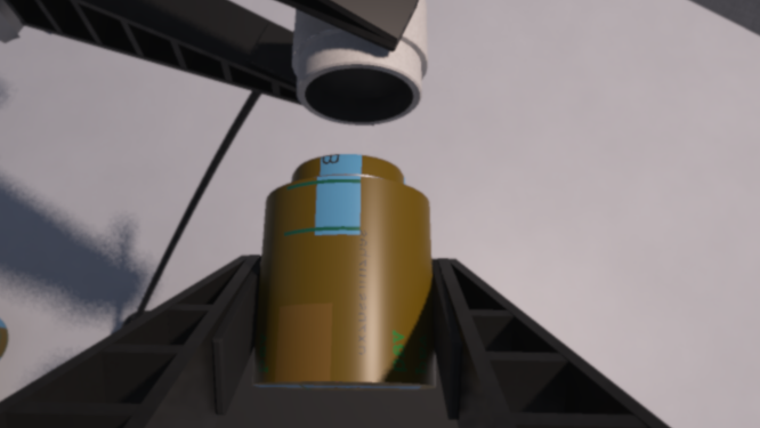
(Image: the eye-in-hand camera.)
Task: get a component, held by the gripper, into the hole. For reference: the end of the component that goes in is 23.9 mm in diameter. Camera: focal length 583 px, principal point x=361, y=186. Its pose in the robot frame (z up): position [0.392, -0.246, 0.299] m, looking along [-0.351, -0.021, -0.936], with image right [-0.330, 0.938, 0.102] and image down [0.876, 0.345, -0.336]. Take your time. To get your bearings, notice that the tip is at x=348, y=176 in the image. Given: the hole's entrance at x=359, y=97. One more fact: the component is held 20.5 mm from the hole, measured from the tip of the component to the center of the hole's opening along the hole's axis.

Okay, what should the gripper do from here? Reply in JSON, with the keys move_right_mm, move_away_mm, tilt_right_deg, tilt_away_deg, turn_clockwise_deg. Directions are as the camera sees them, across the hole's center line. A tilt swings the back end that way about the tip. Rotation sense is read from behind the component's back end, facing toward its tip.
{"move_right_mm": 1.8, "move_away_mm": 2.6, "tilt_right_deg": -1, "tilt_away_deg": 0, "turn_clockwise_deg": 0}
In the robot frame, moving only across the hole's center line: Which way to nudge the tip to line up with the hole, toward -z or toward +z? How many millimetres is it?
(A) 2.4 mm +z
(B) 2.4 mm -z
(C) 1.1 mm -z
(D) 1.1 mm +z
B
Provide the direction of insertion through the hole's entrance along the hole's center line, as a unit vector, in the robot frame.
[-0.95, -0.31, -0.02]
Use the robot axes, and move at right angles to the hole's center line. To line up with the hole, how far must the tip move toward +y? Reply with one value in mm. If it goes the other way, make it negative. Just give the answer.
1.9
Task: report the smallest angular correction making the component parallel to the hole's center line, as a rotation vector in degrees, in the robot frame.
[0, 1, -1]
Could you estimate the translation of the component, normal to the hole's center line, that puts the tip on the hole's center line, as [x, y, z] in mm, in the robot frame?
[-0.6, 1.9, -2.4]
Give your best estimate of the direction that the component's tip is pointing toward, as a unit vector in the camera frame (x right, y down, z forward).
[0.01, -0.93, 0.37]
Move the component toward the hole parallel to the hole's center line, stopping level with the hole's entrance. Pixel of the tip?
x=351, y=91
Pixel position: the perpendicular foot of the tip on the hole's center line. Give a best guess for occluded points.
x=356, y=181
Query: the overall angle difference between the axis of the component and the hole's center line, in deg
1°
